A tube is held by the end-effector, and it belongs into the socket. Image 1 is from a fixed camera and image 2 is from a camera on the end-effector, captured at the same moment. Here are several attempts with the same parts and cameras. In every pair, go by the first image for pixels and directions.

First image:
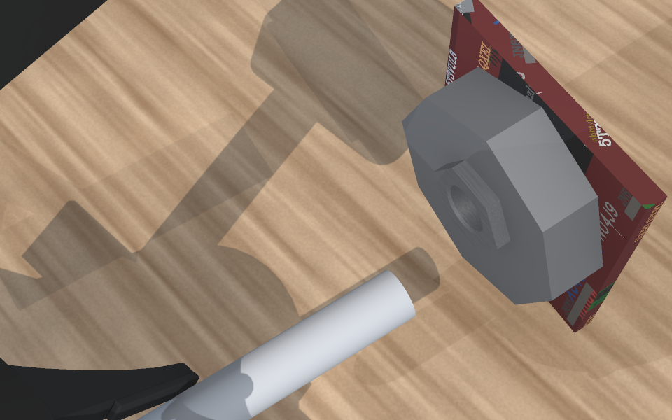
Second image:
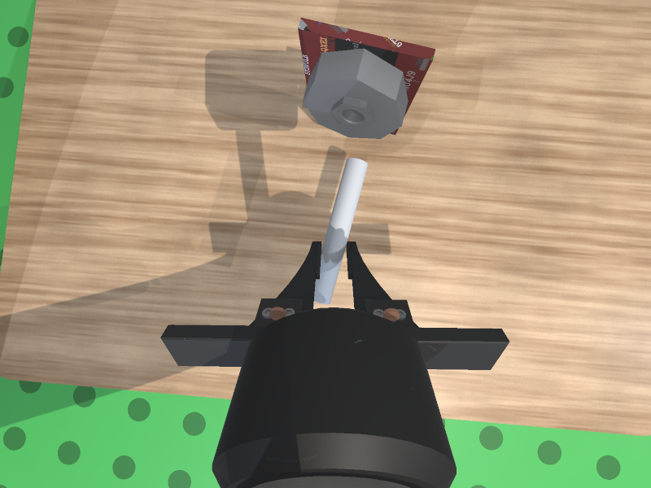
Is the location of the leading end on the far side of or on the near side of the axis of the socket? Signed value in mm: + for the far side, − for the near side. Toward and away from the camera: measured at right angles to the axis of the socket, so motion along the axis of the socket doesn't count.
-2.6

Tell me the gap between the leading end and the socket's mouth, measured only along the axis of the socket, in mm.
24.6 mm

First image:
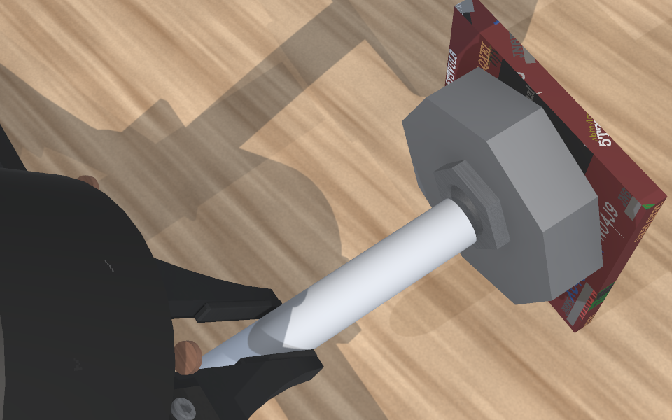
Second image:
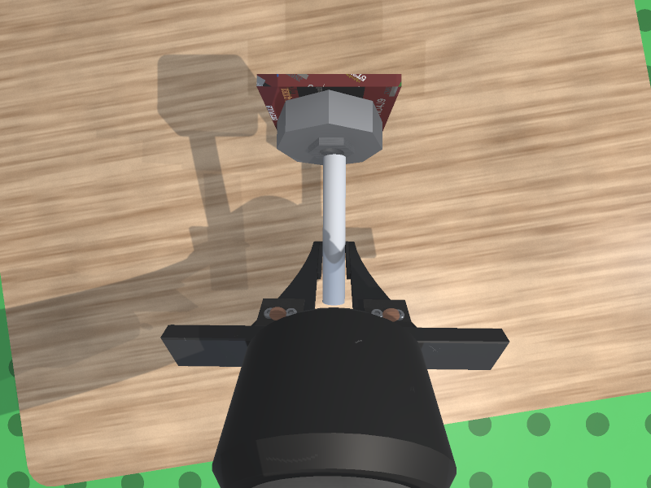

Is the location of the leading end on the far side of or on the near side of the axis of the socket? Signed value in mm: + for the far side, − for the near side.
-0.6

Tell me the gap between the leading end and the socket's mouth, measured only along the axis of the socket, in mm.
2.5 mm

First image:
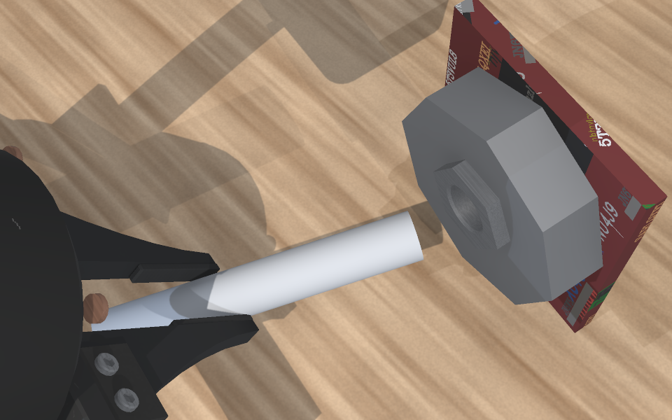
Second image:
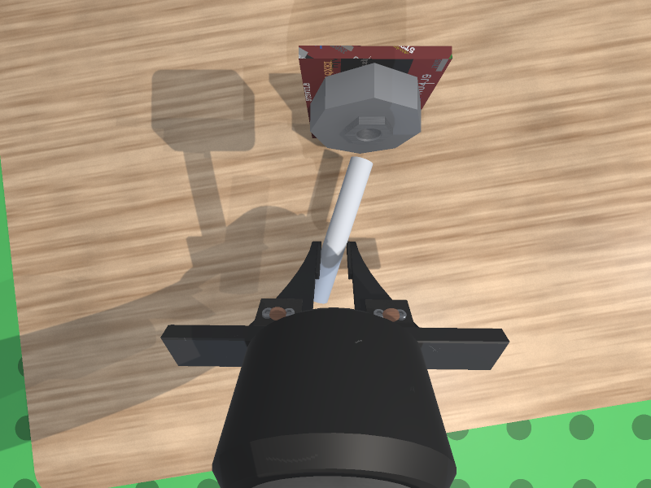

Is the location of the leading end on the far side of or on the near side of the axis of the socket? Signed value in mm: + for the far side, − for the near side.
5.6

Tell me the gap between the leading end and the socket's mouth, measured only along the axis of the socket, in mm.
11.8 mm

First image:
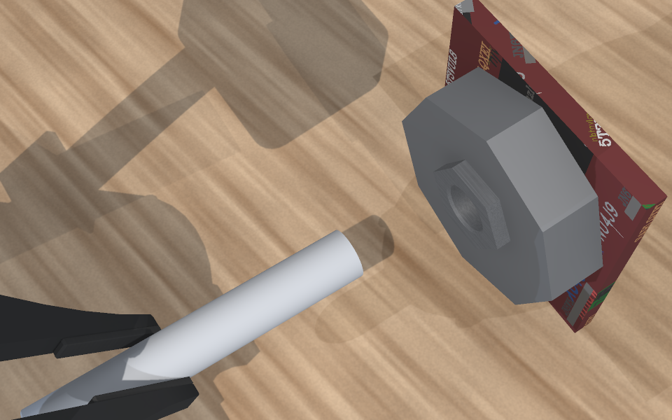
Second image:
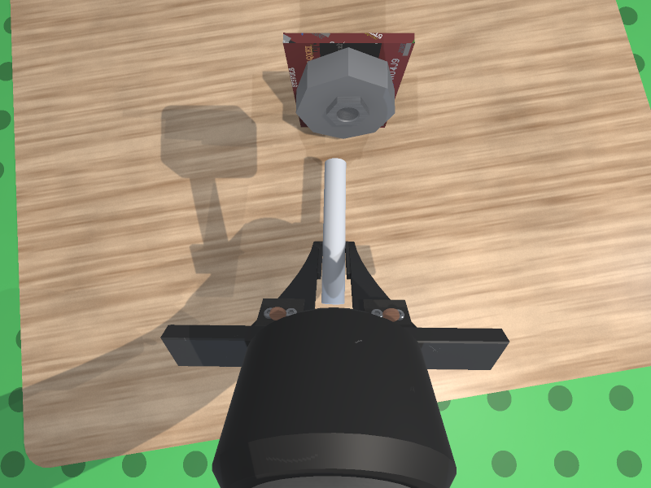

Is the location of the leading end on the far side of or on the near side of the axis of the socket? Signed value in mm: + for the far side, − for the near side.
4.4

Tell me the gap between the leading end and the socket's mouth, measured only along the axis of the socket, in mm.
28.1 mm
